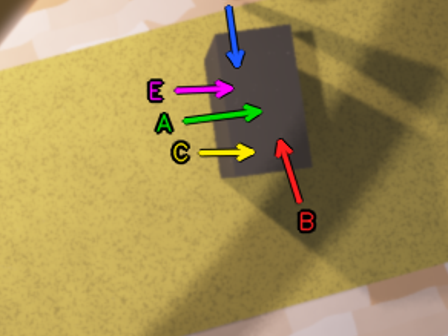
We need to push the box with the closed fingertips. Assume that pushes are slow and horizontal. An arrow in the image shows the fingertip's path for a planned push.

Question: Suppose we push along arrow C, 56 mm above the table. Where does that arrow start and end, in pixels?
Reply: From (201, 152) to (251, 152)

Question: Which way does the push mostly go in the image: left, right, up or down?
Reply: right

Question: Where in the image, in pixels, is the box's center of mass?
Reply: (252, 108)

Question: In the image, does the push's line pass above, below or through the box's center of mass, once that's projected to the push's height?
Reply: Below it

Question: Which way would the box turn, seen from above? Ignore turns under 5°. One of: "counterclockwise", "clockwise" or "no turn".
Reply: counterclockwise
